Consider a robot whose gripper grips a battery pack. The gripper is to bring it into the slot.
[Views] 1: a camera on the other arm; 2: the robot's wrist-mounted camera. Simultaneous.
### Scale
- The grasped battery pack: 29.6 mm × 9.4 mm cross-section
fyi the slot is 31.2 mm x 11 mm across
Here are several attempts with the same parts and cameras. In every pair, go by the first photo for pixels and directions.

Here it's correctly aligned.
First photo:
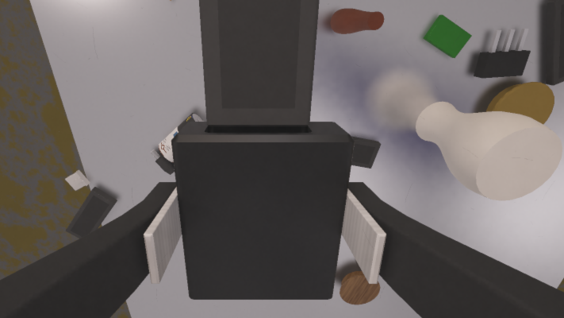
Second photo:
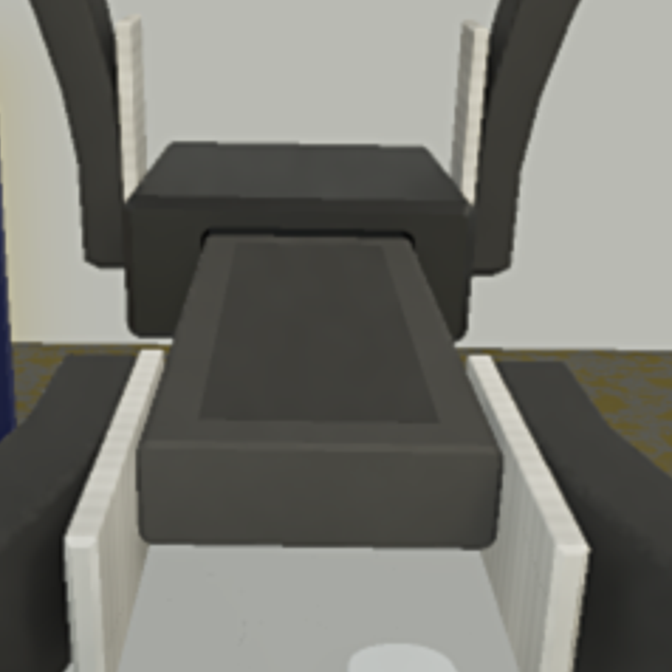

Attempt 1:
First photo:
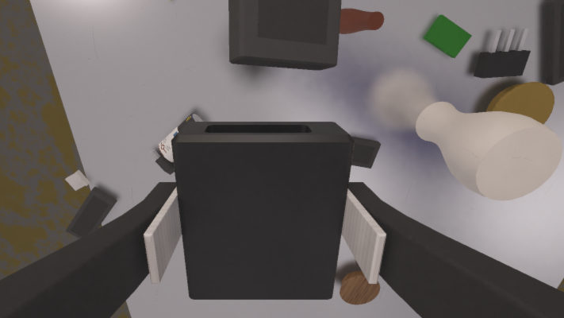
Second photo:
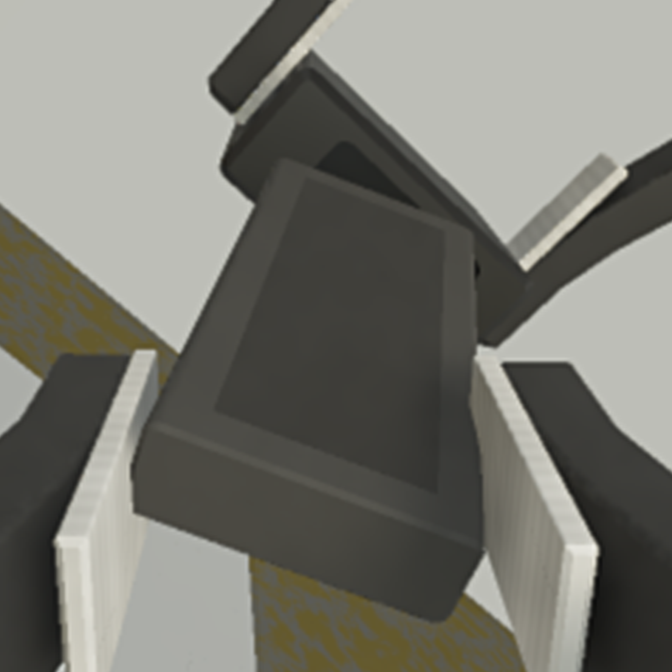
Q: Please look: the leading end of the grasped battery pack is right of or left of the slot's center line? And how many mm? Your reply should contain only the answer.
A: Right, 7.1 mm
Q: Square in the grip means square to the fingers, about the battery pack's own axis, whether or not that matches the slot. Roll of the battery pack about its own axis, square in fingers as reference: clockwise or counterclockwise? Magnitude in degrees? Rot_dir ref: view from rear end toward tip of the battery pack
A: Clockwise, 18°
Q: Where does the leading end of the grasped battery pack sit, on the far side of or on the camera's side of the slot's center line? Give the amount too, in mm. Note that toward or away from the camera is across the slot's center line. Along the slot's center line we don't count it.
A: Far side, 0.4 mm
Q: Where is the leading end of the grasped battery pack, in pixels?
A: (284, 65)
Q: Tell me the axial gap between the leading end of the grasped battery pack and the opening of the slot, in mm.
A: 17.4 mm

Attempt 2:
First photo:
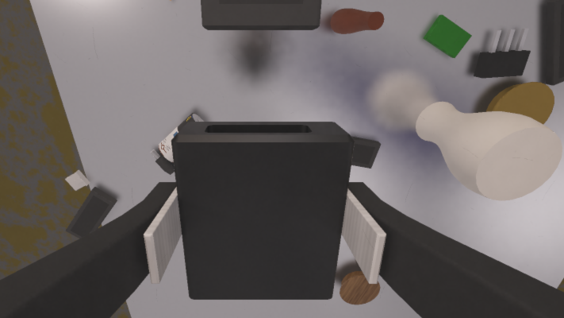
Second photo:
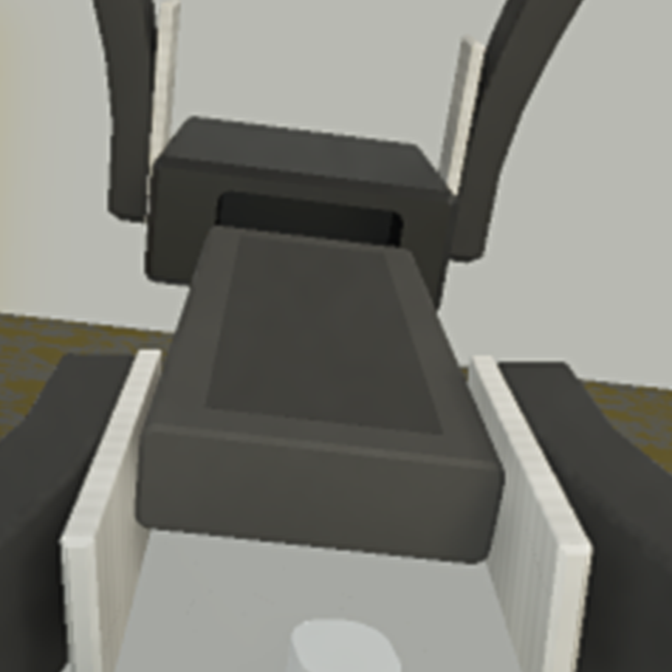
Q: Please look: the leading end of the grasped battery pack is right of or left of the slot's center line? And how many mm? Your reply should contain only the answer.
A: Right, 0.5 mm
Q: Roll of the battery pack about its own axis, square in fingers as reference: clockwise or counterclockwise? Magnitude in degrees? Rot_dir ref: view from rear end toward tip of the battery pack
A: Clockwise, 6°
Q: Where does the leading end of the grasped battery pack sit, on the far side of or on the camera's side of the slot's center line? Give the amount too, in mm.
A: Camera's side, 0.5 mm
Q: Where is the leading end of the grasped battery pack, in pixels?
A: (260, 29)
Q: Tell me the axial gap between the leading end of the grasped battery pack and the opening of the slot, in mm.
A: 26.0 mm

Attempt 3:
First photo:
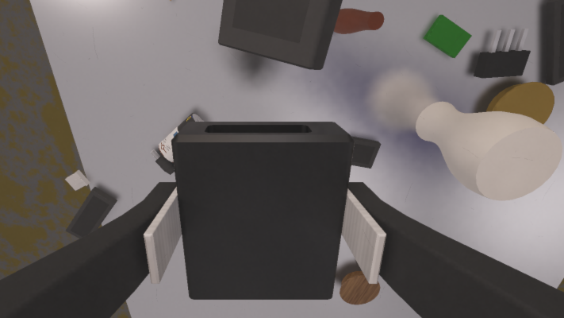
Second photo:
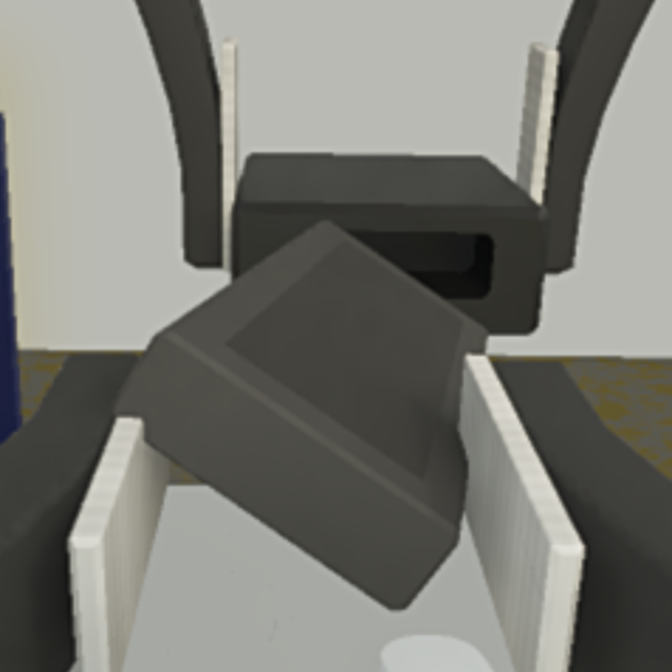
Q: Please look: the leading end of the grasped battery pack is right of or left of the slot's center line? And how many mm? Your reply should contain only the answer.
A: Right, 2.8 mm
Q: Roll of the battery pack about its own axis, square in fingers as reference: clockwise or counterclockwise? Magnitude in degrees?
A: Clockwise, 32°
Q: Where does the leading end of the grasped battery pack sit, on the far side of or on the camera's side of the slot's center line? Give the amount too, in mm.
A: Far side, 0.7 mm
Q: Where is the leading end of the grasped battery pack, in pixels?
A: (268, 56)
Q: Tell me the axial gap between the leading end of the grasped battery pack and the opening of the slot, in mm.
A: 19.5 mm
